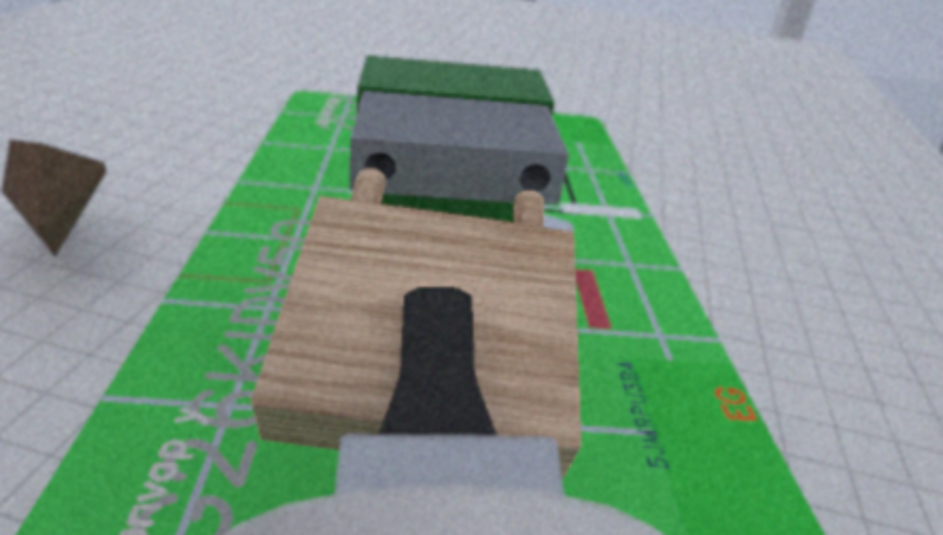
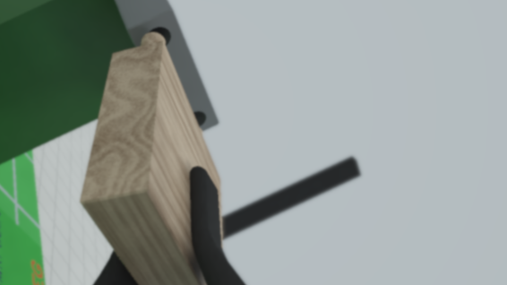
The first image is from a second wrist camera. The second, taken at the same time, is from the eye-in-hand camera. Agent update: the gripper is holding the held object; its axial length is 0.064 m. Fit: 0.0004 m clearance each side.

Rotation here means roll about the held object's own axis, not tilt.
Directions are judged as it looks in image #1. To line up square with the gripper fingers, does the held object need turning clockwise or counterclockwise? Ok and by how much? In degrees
Counterclockwise, 3.0 deg

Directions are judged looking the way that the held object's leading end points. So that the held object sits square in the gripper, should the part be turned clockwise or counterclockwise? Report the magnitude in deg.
Counterclockwise, 3.0 deg

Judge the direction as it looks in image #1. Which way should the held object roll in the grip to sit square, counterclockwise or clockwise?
Counterclockwise

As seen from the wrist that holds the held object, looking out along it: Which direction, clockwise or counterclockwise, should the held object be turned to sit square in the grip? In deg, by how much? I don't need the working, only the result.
Counterclockwise, 3.0 deg

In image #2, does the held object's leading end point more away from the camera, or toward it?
Away
